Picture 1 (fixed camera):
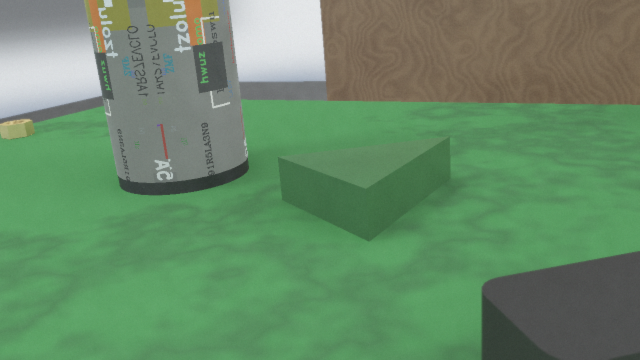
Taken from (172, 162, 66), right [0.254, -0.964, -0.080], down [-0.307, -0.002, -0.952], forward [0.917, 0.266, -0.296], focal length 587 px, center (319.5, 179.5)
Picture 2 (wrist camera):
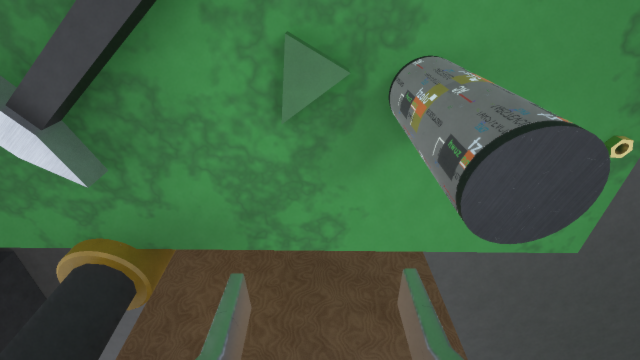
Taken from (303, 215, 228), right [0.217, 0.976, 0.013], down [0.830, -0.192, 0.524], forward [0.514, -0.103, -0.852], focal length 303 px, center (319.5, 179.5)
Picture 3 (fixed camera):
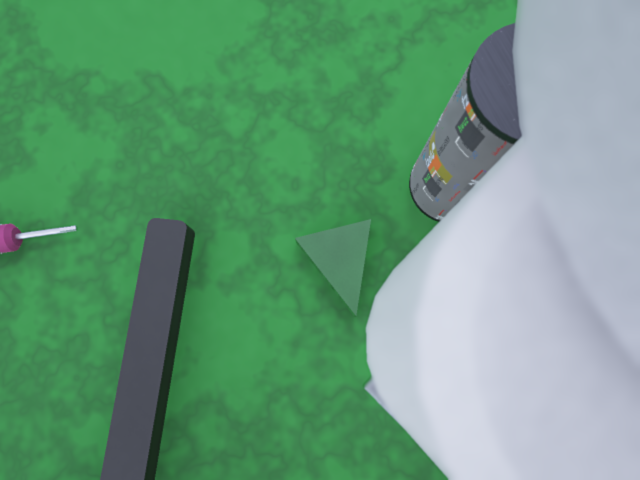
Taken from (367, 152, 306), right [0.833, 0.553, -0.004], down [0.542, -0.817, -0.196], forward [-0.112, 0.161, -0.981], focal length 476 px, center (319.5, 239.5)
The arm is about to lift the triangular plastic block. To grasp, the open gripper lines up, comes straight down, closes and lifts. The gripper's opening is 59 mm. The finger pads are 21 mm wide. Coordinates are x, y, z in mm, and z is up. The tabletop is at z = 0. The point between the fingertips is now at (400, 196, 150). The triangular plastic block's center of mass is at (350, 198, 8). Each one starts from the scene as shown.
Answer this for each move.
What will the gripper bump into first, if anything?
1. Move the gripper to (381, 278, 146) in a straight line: Nothing
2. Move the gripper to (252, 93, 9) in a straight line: The hammer
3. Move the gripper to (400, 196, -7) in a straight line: The table
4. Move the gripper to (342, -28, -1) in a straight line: The hammer
